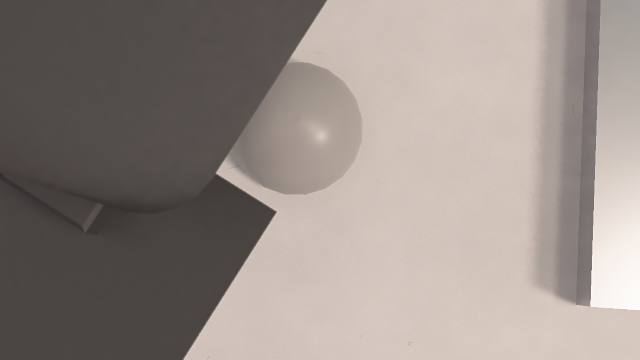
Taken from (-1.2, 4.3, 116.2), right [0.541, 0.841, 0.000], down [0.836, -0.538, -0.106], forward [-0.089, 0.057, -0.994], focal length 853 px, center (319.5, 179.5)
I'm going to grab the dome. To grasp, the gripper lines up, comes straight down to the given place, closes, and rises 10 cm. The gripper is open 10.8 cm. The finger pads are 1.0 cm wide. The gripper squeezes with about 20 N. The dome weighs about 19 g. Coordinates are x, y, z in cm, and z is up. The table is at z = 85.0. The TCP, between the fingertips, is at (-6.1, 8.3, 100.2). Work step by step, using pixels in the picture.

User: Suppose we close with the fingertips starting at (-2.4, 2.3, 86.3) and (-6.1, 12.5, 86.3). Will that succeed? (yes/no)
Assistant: Open fingertips: (251, 270) and (434, 30)
Their height above the table: 1.3 cm
Way in: clear.
The fingers overlap it by 0.7 cm from their tips.
They meet a corner or a slope.
That's too steep for friction to hold.
Answer: no
